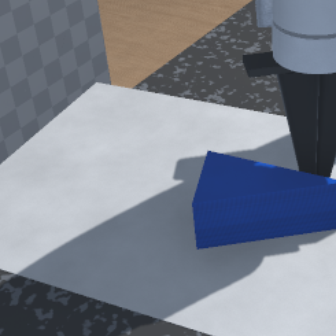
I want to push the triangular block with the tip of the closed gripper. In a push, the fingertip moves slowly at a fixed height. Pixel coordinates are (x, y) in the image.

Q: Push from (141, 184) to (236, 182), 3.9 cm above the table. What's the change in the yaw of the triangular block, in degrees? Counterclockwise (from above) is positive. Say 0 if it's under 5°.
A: 0
